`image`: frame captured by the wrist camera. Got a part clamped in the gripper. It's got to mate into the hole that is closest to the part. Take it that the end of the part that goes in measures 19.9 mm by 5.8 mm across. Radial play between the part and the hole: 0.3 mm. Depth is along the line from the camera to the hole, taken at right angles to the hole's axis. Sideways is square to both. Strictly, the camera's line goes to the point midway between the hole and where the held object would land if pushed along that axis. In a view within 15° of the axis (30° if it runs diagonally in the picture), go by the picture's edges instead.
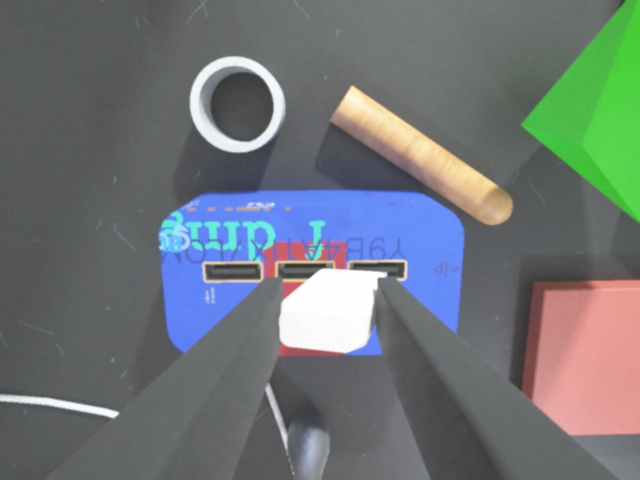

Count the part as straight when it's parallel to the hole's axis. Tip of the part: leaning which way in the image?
Right
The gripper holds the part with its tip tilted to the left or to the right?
The tip is tilted to the right.
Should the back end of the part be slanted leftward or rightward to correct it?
It should be slanted rightward.
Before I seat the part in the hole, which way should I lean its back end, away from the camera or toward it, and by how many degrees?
Away from the camera, by 10.3 degrees.
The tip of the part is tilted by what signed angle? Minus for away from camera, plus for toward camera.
-10.3°
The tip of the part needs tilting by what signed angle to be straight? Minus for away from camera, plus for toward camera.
+10.3°
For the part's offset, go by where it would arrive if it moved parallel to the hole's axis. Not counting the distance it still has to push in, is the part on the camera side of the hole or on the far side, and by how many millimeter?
On the camera side, 3.3 mm.
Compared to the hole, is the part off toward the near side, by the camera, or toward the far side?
Toward the near side, 3.3 mm.
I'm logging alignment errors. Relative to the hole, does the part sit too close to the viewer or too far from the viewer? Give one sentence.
It sits too close to the viewer.
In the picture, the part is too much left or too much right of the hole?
Too much left
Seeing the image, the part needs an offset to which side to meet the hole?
The right
